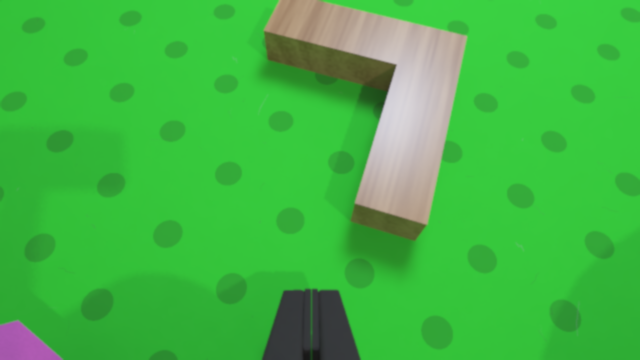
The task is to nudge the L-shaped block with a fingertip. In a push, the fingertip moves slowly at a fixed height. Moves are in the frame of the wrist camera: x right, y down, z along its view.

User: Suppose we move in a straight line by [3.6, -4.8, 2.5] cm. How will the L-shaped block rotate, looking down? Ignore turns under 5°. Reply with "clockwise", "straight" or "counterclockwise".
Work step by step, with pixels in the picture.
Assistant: The push goes from [311, 307] to [405, 163].
In the picture, it goes mostly up.
The center of mass is at [380, 89]. Projected to the push's height, it's at [382, 81].
The push's line passes right of the center of mass.
Pushing up, right of the center of mass, turns it counterclockwise.
Answer: counterclockwise

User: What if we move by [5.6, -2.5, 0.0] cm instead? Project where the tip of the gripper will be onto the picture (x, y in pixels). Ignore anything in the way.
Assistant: [481, 231]

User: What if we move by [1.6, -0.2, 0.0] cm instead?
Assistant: [361, 302]

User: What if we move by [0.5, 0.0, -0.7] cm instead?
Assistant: [325, 314]
